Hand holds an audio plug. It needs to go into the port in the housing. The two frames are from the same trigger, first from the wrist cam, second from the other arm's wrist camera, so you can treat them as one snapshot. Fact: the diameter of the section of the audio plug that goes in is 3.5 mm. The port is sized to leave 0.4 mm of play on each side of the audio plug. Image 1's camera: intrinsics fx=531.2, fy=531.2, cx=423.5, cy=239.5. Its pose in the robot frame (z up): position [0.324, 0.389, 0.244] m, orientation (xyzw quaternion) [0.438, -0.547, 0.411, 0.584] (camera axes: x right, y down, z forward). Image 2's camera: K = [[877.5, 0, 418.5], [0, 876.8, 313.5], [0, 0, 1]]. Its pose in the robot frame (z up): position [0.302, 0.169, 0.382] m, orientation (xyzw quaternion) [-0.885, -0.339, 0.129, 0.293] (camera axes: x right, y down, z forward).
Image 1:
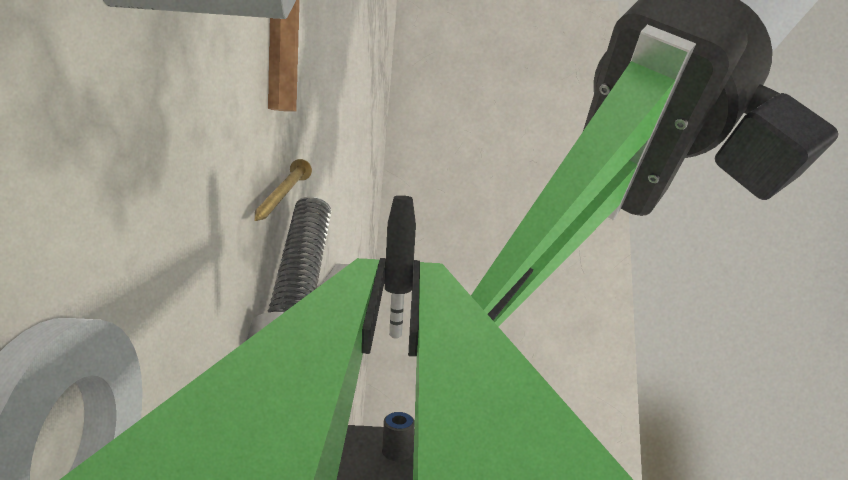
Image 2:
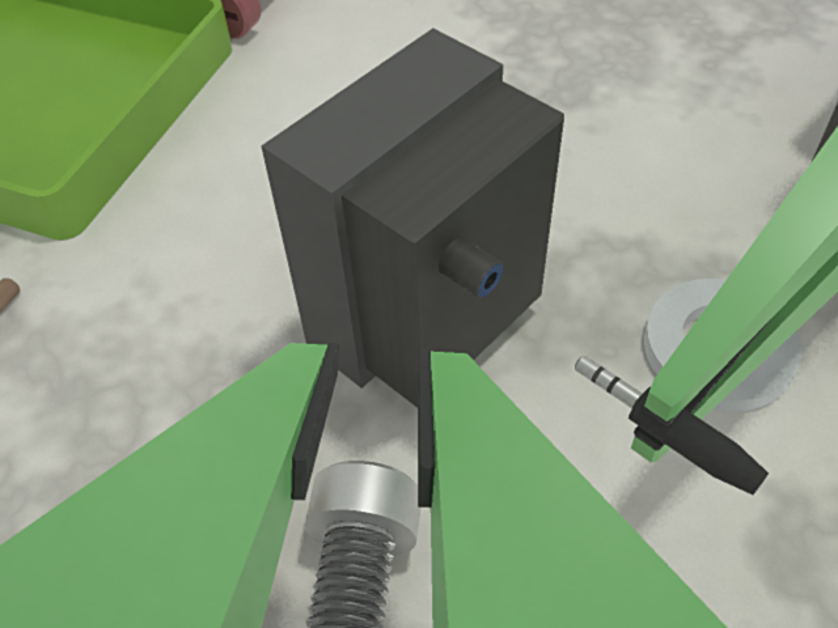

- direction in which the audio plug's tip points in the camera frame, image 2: [-0.74, -0.52, 0.43]
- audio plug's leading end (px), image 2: [578, 361]
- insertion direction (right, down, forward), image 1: [-0.07, 0.96, 0.28]
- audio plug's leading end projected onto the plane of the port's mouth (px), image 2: [481, 296]
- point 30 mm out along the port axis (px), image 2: [613, 361]
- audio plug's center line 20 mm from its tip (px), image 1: [399, 267]
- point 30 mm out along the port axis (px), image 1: [405, 322]
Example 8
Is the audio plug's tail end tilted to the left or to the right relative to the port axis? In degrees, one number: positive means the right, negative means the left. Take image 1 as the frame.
0
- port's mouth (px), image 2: [490, 280]
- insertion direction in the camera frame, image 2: [-0.74, -0.52, 0.43]
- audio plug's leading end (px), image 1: [395, 336]
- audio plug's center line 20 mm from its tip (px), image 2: [667, 421]
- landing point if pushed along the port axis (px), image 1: [391, 413]
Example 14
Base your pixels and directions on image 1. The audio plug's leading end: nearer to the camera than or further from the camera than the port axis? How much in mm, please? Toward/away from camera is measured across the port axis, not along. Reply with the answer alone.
2.9 mm further
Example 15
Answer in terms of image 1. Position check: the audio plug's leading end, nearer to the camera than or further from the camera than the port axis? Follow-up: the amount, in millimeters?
2.9 mm further
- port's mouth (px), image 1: [399, 420]
